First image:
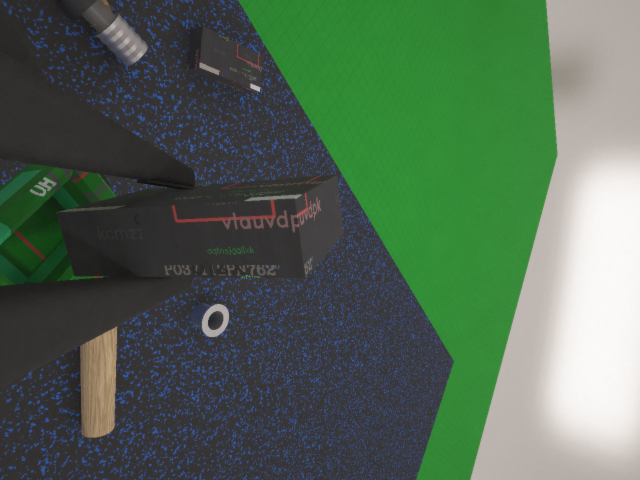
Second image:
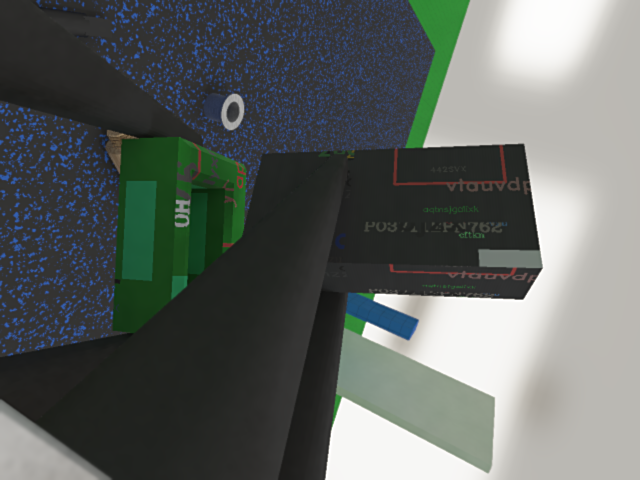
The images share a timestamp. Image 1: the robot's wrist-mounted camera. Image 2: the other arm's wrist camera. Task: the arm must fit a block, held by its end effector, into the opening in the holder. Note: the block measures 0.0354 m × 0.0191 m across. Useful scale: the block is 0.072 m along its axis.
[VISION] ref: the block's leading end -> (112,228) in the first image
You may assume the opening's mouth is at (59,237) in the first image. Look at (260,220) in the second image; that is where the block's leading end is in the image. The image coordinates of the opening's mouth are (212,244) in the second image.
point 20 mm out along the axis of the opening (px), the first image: (105,235)
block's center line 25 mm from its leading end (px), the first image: (176,225)
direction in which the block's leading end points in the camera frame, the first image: [-0.95, 0.03, 0.32]
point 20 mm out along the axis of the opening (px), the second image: (275,247)
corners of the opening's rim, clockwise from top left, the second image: (196,178), (230,188), (225,301), (190,311)
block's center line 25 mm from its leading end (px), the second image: (343,221)
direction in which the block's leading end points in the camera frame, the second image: [-0.97, -0.01, 0.23]
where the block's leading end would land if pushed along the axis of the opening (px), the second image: (220,219)
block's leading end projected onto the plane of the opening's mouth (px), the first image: (82,230)

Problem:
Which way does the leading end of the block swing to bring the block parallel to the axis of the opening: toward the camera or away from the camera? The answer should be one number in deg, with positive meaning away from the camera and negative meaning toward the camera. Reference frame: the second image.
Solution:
2

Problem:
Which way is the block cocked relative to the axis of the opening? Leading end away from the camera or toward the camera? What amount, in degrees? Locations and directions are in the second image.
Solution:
2° toward

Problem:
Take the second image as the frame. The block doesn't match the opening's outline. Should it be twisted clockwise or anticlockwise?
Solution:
anticlockwise

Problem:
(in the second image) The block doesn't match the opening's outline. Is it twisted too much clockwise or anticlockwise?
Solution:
clockwise

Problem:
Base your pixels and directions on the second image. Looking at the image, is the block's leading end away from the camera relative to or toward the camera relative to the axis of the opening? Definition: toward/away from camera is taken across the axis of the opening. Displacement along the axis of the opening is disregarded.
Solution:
away

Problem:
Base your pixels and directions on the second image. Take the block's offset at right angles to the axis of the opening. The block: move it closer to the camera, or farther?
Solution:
Closer

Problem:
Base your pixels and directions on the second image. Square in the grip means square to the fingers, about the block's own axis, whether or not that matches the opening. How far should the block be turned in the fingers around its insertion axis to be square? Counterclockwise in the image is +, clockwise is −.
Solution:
-17°

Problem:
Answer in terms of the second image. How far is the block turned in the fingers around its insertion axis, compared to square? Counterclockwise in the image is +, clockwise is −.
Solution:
17°

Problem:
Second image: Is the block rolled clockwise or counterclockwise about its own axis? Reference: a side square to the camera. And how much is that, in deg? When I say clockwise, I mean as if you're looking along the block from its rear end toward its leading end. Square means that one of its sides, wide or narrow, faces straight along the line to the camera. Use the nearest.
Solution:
32° clockwise

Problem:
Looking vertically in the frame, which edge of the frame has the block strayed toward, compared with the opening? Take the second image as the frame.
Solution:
The top edge
